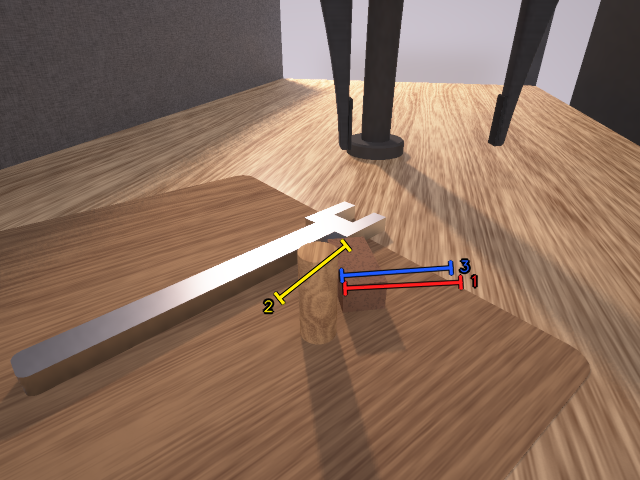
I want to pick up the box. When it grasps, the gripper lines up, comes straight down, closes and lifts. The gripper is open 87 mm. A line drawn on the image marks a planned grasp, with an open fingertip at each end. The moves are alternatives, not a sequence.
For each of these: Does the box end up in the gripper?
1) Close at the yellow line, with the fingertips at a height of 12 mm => No
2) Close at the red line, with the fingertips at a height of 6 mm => No
